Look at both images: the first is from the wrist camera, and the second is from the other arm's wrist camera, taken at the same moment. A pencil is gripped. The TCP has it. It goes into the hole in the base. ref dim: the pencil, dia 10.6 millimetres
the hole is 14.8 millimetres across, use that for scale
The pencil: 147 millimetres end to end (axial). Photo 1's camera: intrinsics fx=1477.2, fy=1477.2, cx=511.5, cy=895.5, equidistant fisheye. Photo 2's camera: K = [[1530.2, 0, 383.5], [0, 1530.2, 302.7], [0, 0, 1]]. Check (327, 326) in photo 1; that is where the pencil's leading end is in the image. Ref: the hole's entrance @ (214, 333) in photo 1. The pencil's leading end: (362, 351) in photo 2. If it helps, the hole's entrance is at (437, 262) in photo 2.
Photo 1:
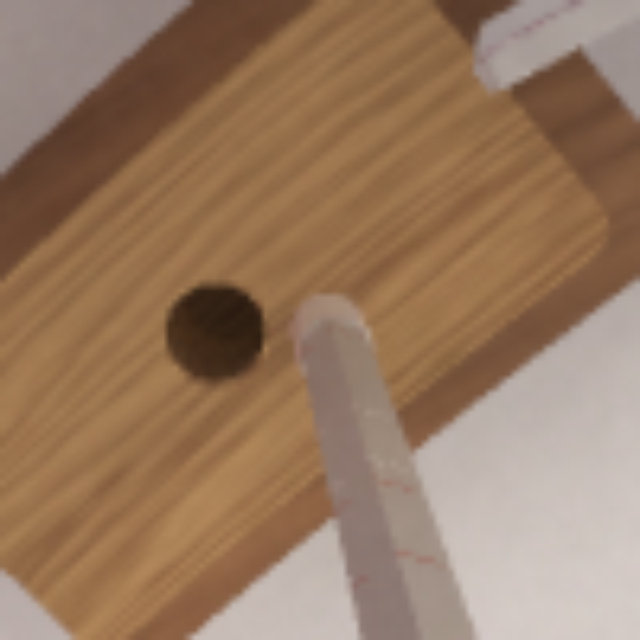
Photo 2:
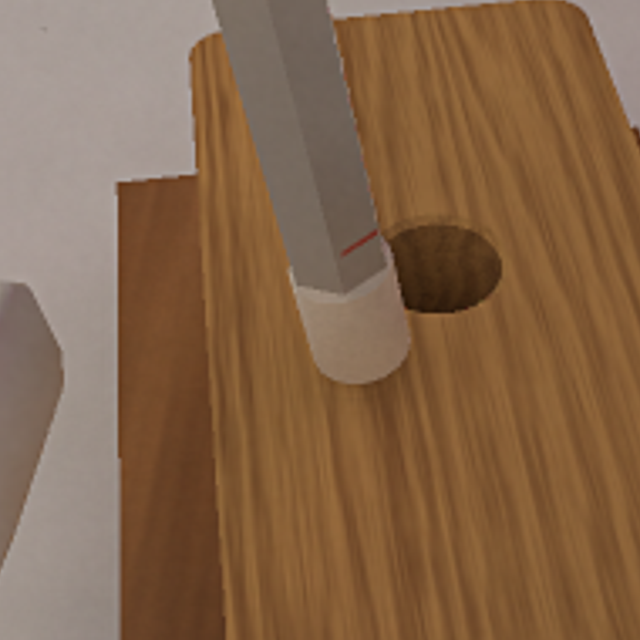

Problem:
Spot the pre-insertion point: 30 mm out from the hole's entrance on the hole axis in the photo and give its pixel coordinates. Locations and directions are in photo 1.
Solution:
(188, 380)
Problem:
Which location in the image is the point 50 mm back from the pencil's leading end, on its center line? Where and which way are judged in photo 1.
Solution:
(359, 440)
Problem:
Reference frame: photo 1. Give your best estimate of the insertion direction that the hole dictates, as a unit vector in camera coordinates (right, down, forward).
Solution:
[-0.08, -0.55, 0.83]
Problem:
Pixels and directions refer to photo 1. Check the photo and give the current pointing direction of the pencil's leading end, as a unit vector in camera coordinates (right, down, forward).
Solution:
[-0.19, -0.60, 0.77]
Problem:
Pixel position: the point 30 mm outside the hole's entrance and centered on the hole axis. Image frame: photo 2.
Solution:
(434, 44)
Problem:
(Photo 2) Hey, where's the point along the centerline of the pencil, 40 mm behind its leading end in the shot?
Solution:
(287, 61)
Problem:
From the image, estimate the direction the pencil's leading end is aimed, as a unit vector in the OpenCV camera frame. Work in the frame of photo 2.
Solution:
[0.16, 0.66, 0.73]
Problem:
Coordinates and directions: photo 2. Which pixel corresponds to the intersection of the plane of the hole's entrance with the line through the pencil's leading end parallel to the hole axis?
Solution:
(363, 355)
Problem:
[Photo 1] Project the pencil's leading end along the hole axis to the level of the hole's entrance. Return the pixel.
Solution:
(327, 325)
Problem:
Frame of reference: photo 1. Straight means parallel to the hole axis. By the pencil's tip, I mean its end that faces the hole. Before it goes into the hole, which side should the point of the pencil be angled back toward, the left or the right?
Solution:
It should be angled back toward the right.
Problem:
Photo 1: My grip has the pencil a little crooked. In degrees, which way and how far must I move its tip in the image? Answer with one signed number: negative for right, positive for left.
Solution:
-6°
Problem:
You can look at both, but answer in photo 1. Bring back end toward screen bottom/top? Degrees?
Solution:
Toward screen top, 5°
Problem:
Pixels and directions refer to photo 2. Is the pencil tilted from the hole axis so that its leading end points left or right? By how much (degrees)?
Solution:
Right, 7°
